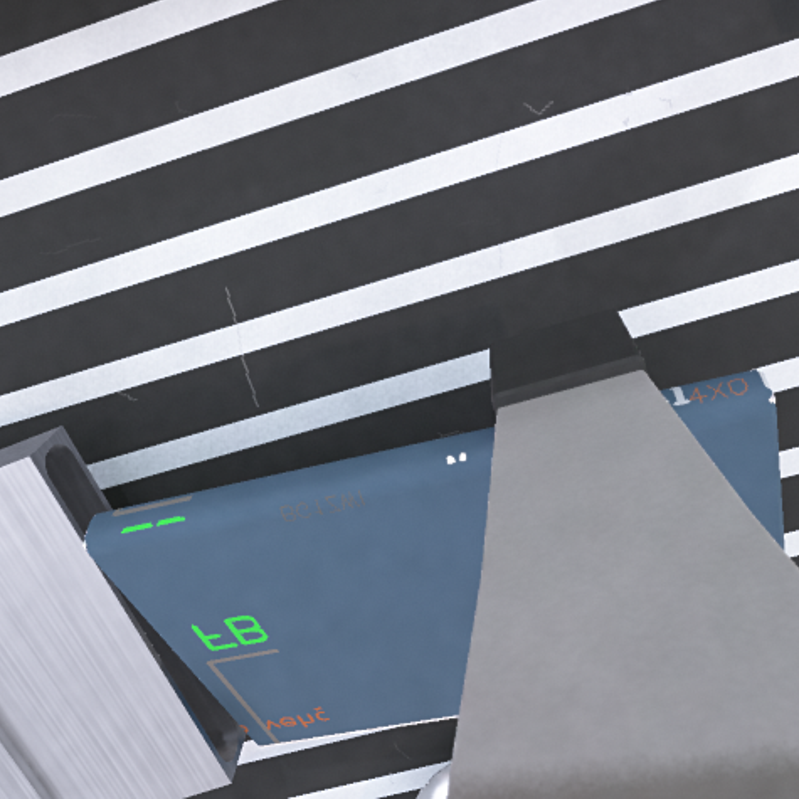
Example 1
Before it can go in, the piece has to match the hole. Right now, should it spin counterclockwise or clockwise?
clockwise

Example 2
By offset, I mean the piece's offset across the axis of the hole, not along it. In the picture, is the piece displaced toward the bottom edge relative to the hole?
Yes

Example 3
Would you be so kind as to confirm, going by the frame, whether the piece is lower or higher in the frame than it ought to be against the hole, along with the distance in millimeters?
Lower, 7 mm

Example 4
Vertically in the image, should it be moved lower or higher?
Higher

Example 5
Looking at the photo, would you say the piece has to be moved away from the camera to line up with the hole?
No

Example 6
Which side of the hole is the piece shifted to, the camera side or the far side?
The far side, 4 mm.

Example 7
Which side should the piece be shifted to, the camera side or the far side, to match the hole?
The camera side, 4 mm.

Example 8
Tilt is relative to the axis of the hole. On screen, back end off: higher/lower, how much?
Lower, 7°

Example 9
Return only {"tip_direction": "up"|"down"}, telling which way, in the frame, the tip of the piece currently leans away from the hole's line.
{"tip_direction": "up"}

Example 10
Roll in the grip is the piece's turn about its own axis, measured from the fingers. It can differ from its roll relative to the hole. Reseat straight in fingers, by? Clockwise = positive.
+19°
